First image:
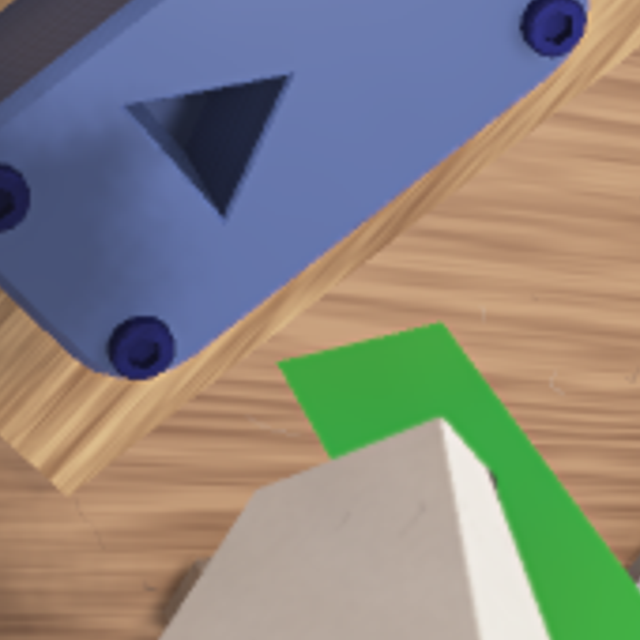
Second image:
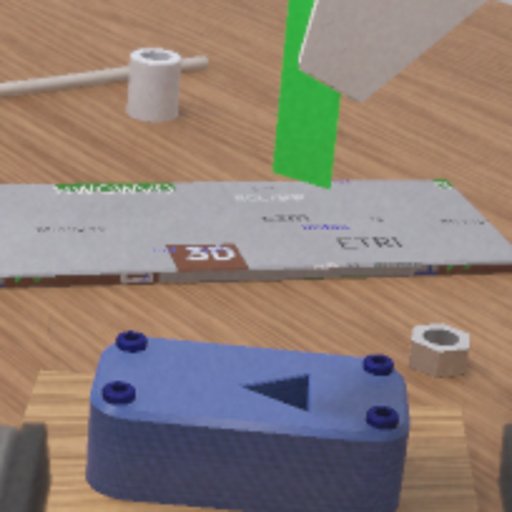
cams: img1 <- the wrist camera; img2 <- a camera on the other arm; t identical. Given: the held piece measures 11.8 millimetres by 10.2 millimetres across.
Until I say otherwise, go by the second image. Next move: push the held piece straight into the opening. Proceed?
Yes. It's lined up and straight, so push it straight in.
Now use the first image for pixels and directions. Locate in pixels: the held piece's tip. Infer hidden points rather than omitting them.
(363, 383)
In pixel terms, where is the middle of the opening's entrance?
(213, 135)
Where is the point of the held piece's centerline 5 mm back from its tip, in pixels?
(388, 422)
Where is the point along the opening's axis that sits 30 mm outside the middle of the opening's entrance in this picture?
(315, 298)
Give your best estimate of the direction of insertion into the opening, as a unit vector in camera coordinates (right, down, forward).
[-0.36, -0.44, 0.82]
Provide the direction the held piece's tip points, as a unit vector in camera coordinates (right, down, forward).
[-0.36, -0.44, 0.82]
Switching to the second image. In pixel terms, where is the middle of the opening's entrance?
(286, 390)
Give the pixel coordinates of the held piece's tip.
(310, 176)
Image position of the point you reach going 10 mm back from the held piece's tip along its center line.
(316, 122)
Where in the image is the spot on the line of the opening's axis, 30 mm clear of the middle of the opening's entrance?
(302, 240)
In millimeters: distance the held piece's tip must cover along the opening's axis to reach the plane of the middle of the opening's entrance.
42.4 mm
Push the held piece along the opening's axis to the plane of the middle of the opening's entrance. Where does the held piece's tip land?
(287, 391)
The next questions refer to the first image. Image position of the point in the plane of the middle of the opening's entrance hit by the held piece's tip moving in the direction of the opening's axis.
(209, 134)
